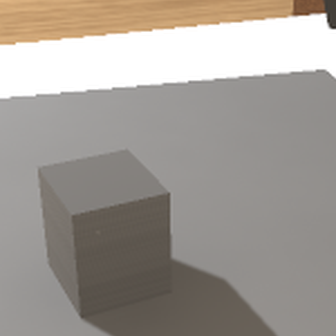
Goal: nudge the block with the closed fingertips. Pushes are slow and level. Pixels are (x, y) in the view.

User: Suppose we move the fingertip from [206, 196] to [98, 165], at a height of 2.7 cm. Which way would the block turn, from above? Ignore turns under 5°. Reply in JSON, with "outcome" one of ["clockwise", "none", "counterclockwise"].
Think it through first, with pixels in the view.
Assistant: In the view, it goes mostly left.
The center of mass is at [105, 230]. Projected to the push's height, it's at [103, 197].
The push's line passes above the center of mass.
Pushing left, above the center of mass, turns it counterclockwise.
Answer: {"outcome": "counterclockwise"}
